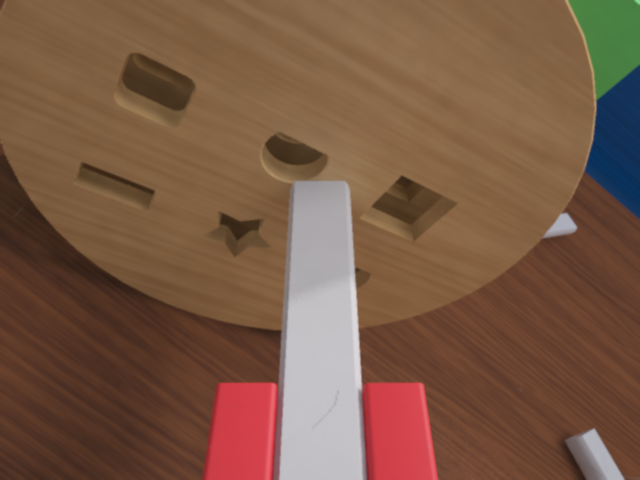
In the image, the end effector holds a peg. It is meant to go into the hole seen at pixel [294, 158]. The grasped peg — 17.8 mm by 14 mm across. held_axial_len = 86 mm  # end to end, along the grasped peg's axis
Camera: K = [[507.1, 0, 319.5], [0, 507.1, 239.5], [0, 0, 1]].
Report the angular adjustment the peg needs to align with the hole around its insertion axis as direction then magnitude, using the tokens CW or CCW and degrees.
CW 31.0

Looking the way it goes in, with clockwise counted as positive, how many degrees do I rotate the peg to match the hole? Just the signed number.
+31.0

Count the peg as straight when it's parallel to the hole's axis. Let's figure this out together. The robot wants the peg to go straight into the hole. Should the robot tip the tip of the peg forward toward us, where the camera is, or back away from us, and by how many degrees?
Forward toward us, 2.5 degrees.

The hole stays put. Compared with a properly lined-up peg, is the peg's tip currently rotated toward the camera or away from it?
The tip is rotated 2.5° away from the camera.

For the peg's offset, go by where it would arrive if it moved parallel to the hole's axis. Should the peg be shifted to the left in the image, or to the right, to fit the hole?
It should be shifted to the left.

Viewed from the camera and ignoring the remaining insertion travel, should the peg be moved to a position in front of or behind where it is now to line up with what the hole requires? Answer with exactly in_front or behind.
in_front
